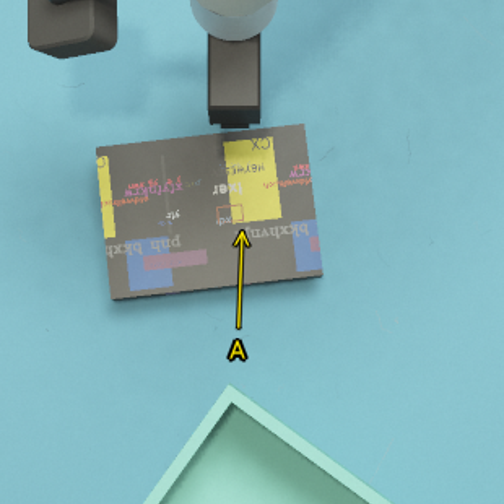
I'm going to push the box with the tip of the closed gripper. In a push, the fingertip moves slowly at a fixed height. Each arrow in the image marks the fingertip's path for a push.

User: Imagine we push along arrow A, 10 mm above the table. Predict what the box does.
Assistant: It slides, and turns counterclockwise by about 15° (seen from above).
